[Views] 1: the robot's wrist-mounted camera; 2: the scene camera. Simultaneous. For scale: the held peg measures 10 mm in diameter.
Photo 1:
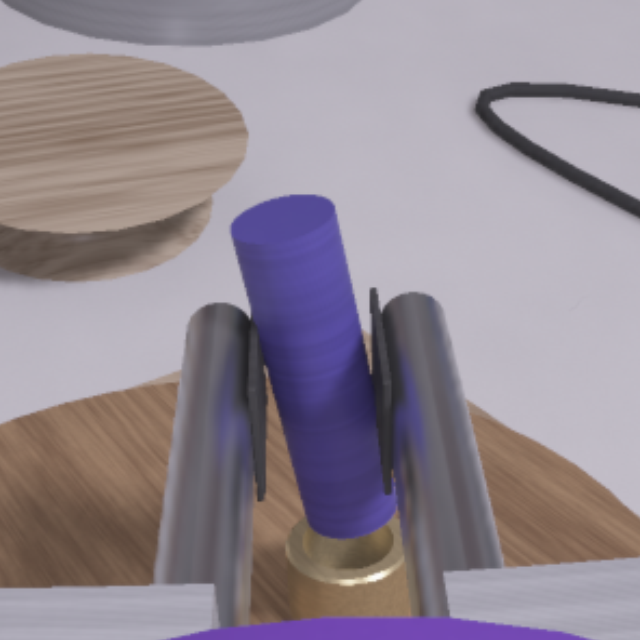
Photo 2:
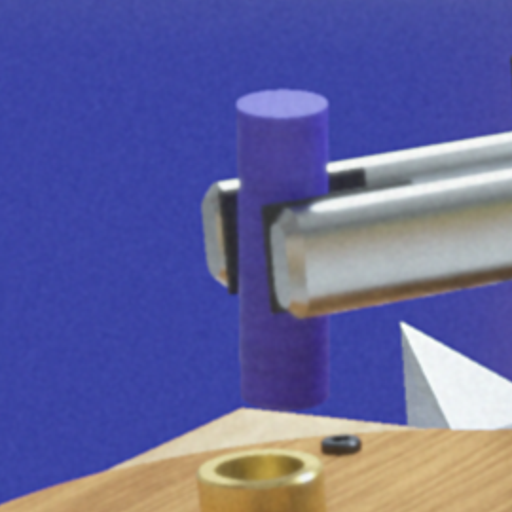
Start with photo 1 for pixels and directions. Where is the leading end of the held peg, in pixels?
[351, 508]

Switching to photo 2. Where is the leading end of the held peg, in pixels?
[284, 393]

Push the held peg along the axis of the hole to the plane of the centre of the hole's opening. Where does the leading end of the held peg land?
[291, 459]

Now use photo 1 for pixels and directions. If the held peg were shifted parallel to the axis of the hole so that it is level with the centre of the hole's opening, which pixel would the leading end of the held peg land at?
[353, 563]

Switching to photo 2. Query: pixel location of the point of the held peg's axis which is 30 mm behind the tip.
[282, 144]

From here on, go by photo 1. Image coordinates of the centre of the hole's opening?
[348, 540]

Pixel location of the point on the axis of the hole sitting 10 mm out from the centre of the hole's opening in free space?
[345, 469]

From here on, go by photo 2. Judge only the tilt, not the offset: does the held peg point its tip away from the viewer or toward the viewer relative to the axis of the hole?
away

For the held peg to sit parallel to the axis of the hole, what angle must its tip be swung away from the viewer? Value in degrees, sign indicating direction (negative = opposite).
-8

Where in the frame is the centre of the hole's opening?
[259, 466]

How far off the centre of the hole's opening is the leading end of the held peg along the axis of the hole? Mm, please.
7.8 mm

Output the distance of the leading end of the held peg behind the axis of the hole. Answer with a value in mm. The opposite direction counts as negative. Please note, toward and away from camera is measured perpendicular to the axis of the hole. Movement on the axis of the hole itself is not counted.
2.0

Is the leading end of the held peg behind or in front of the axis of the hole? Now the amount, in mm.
behind, 2.0 mm

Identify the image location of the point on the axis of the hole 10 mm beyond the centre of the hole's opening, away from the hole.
[251, 382]

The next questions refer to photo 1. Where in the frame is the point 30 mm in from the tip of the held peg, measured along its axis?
[293, 263]
